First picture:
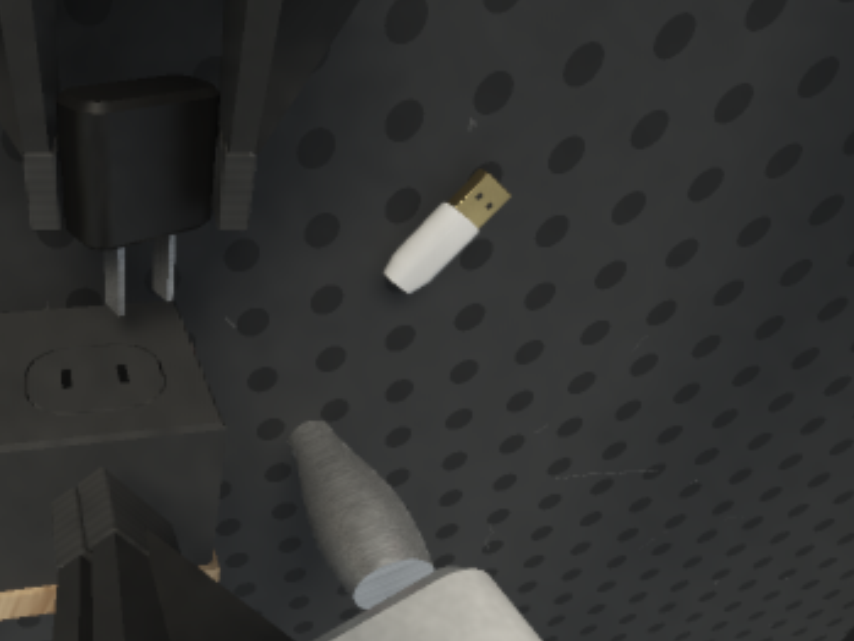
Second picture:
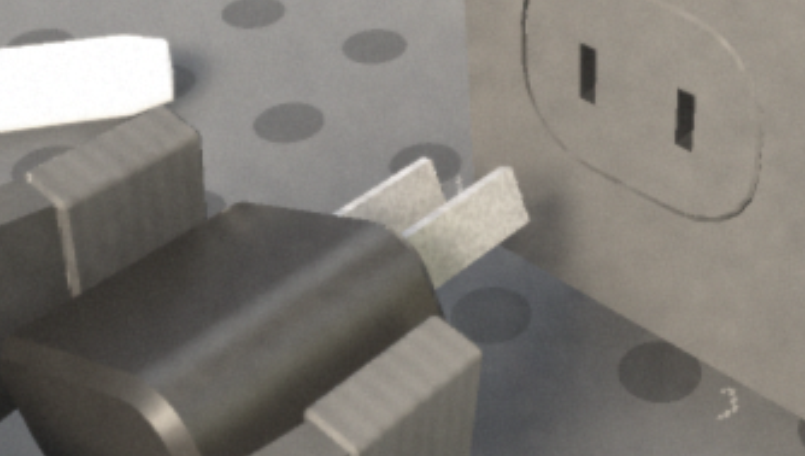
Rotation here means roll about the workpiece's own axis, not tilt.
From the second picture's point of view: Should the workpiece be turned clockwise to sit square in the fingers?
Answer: yes
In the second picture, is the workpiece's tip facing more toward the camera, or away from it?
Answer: away
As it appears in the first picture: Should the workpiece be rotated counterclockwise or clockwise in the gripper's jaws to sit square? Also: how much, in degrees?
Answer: clockwise, 31 degrees
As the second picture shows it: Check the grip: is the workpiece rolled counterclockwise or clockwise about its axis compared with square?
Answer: counterclockwise
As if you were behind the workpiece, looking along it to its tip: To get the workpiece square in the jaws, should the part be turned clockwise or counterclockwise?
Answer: clockwise
